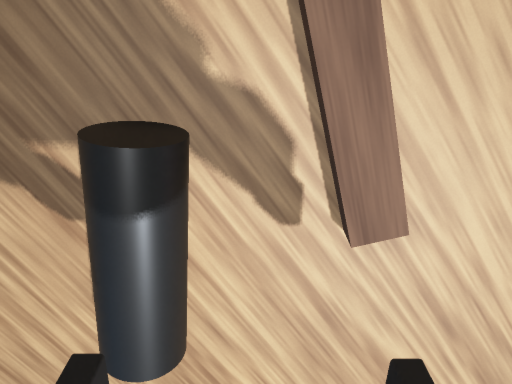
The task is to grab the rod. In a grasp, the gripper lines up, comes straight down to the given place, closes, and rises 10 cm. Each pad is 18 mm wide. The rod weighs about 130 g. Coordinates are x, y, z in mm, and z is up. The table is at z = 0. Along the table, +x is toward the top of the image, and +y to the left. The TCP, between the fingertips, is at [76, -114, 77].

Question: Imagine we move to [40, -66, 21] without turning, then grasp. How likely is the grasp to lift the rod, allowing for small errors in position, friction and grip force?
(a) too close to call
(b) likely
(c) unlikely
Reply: b

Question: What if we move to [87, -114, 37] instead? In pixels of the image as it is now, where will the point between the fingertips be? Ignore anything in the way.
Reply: [249, 278]

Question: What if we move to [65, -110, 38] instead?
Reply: [239, 322]
